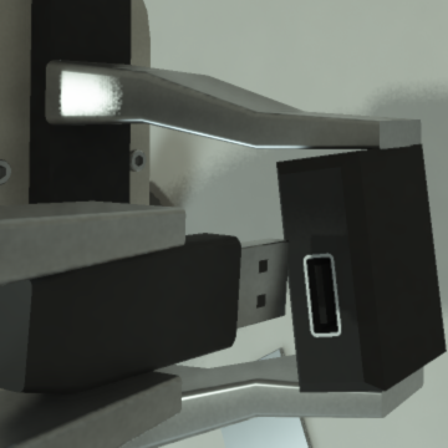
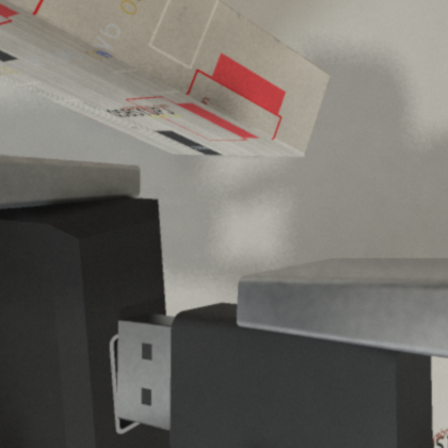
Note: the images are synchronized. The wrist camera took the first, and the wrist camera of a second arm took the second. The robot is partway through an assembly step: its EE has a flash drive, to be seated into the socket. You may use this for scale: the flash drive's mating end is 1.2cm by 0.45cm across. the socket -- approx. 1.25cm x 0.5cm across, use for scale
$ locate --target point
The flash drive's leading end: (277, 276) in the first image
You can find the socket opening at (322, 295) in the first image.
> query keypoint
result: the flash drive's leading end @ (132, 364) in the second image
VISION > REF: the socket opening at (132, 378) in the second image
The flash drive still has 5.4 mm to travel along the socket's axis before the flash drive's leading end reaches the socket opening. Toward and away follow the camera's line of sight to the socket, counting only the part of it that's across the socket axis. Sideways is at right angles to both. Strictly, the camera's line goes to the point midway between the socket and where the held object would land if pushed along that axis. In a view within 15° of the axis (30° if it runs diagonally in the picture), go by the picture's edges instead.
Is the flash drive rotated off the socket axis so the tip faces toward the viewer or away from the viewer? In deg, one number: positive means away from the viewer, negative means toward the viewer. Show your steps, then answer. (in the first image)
Tip at (277, 276)
30 mm back along its center line: (107, 312)
If it were straight, that would be at (119, 327)
The difference has a component of 8.9 px away from the viewer
At about 5.96 px/mm, that's 8.9 / 5.96 = 1.5 mm
Its back end leans asin(1.5 / 30) = 3° that way, so its tip points toward the viewer
=> -3

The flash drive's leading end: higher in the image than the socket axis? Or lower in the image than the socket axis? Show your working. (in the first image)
Tip at (277, 276), socket at (322, 295)
Gap along the axis ≈ 5.4 mm
Pushed straight in, it lands at (299, 269)
Its miss has a component of 31.9 px toward the top of the picture
Scale that way ≈ 6.04 px/mm
Offset = 31.9 / 6.04 = 5.3 mm
=> higher

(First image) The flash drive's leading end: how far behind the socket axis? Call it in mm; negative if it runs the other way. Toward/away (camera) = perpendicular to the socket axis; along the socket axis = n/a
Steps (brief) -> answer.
The first image: tip at (277, 276), socket at (322, 295)
The second image: tip at (132, 364), socket at (132, 378)
Let g be the gap along the axis, d the offset away from the first image's camera, and s the offset downward in the first image
s ≈ -5.3 mm
In the first image it looks 5.6 mm out along the axis: 0.62 g + 0.79 d + 0.02 s = 5.6
In the second image it looks -0.5 mm out along the axis: 0.69 g - 0.51 d + 0.51 s = -0.5
Solving: g = 5.4 mm, d = 3.0 mm
=> 3.0

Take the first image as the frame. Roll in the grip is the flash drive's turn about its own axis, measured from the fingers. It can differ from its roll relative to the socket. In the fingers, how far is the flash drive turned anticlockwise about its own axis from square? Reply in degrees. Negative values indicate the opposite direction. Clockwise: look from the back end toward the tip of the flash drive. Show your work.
Across its tip, its midline runs from (275, 314) to (279, 239)
Square in the fingers, that would run from (275, 314) to (279, 239)
So it's rolled about 0°
=> 0

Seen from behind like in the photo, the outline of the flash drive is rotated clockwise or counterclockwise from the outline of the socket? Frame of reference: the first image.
clockwise

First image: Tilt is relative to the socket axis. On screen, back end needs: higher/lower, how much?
Lower, 4°

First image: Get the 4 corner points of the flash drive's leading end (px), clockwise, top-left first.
(269, 237), (290, 240), (286, 315), (264, 312)

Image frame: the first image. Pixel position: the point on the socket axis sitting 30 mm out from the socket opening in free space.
(181, 349)

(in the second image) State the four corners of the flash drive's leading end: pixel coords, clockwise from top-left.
(117, 319), (148, 312), (147, 407), (115, 418)

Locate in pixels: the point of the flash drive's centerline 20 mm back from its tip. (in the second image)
(247, 384)

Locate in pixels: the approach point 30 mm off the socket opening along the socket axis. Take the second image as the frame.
(313, 418)

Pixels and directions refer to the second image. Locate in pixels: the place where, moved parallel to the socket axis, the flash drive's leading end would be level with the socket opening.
(102, 358)

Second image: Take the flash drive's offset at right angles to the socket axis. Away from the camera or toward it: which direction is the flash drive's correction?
Away from the camera.

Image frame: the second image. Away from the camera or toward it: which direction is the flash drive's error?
Toward the camera.

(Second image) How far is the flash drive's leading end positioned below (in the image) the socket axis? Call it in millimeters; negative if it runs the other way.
-1.6

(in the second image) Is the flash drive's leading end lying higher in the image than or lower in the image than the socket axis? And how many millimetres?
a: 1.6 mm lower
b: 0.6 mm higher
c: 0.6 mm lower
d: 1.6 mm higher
d
